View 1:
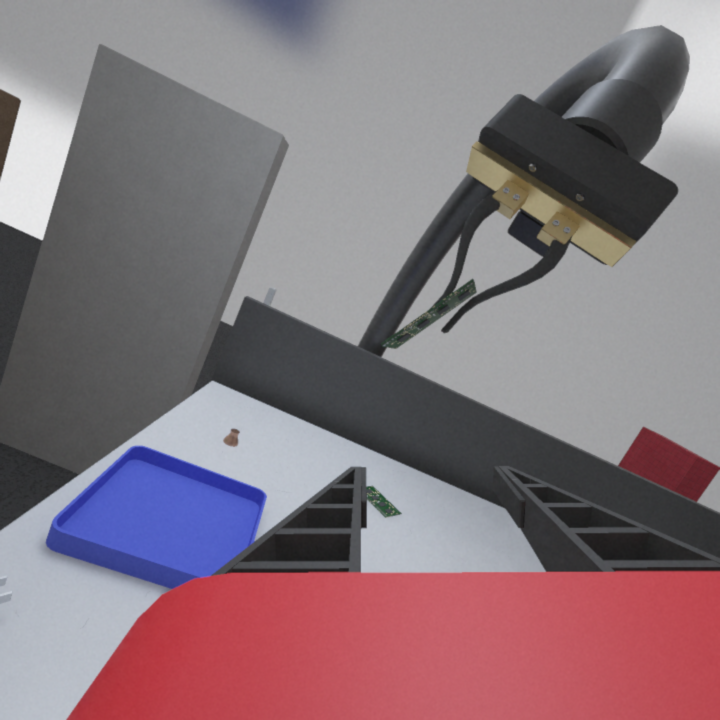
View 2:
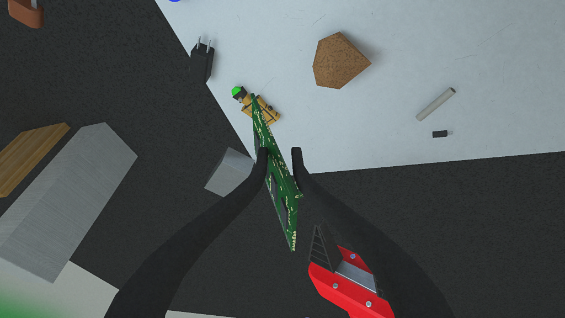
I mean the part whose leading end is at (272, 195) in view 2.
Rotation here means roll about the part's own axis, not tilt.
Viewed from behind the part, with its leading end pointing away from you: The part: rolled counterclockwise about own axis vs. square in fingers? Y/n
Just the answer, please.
yes

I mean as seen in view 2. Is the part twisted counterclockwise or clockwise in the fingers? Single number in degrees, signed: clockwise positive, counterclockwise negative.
-17

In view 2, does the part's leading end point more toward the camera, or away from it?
away
